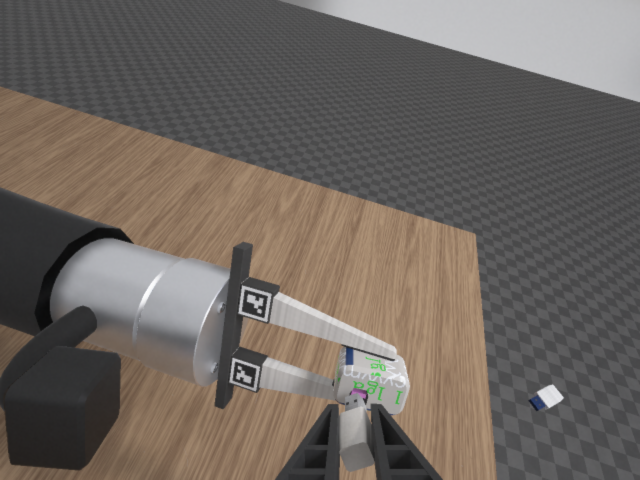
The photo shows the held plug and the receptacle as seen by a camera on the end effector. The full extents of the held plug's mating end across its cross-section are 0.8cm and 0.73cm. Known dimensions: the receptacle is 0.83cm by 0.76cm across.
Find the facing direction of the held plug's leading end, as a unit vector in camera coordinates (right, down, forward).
[0.07, -0.12, 0.99]

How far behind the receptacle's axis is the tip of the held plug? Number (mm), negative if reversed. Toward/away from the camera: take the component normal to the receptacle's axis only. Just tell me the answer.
0.1

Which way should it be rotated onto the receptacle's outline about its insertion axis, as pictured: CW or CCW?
CW

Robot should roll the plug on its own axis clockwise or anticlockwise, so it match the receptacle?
clockwise

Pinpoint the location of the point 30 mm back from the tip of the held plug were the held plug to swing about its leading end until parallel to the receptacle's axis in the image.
(354,463)

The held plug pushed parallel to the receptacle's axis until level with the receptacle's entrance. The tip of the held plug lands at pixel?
(354,396)

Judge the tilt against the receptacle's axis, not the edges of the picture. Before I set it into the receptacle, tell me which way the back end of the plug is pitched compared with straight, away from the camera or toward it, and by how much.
Toward the camera by 9°

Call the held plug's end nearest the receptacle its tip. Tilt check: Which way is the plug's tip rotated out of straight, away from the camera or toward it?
The tip is rotated 9° away from the camera.

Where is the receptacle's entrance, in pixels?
(358,396)

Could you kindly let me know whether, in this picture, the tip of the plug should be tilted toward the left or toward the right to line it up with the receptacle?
The tip should be tilted toward the right.

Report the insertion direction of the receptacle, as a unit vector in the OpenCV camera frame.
[0.09, -0.27, 0.96]

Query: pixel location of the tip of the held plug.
(354,402)
